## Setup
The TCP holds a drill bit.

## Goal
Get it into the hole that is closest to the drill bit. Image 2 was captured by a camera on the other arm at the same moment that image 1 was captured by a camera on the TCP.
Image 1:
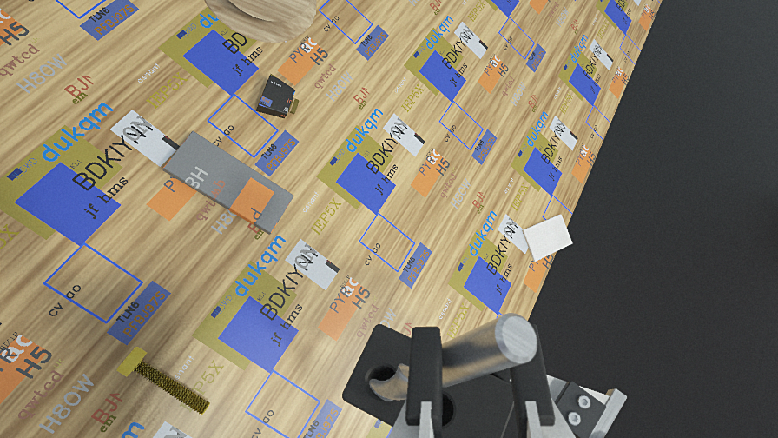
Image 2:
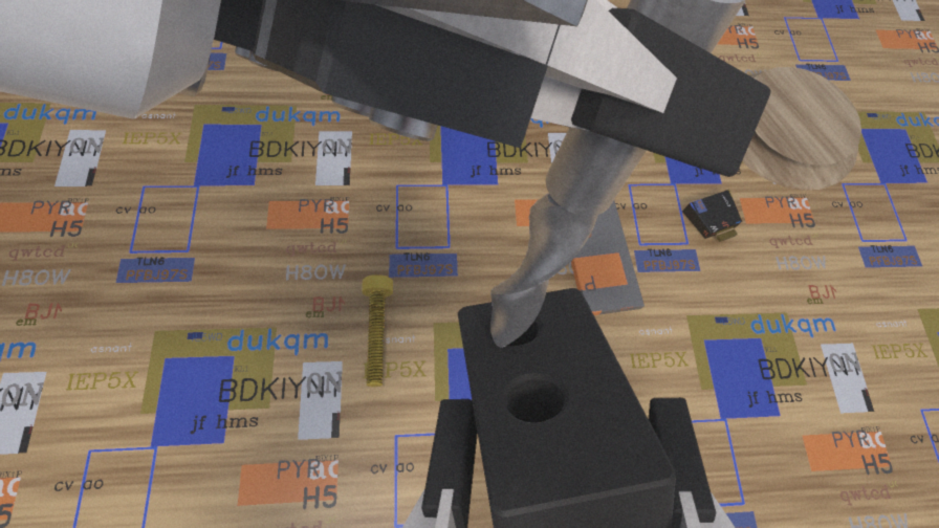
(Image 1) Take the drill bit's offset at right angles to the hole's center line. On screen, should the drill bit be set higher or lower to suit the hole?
higher
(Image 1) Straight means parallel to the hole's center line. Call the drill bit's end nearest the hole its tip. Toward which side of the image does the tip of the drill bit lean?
Left
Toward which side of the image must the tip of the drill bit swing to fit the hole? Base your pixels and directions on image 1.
Right
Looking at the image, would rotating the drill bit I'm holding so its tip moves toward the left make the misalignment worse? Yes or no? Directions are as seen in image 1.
Yes
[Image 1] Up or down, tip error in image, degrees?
Down 3°
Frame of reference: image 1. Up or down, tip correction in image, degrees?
Up 3°
